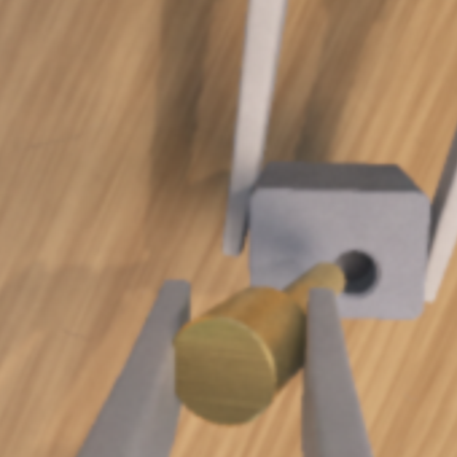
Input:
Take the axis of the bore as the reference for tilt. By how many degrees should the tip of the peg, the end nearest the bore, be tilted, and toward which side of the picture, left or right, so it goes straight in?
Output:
16° to the left
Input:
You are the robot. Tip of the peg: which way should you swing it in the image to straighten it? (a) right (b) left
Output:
b
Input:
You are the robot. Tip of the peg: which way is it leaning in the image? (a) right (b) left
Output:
a
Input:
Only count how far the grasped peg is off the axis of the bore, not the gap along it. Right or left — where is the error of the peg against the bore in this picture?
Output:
Left
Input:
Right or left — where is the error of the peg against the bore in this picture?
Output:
Left
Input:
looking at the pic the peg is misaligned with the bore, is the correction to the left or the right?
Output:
to the right
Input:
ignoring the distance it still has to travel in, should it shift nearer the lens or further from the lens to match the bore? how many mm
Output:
further from the lens, 3.7 mm
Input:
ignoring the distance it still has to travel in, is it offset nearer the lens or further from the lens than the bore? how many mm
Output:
nearer the lens, 3.7 mm
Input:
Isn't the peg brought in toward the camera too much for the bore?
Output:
Yes
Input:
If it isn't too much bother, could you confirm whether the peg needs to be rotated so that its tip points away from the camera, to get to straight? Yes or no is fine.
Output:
No
